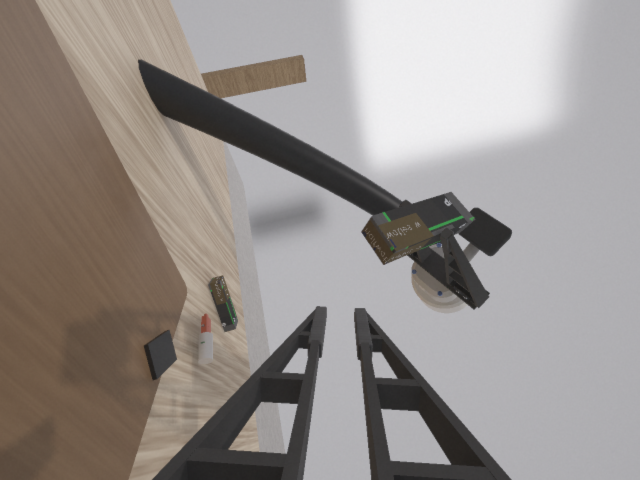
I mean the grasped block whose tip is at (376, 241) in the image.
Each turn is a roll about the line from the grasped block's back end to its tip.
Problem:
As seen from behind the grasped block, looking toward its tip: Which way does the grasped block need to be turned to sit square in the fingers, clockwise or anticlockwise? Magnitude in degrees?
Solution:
Clockwise, 16 degrees
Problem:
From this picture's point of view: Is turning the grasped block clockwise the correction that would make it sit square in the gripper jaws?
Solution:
No
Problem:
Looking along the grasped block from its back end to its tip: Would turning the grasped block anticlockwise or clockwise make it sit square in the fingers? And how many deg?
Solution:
Clockwise, 16 degrees
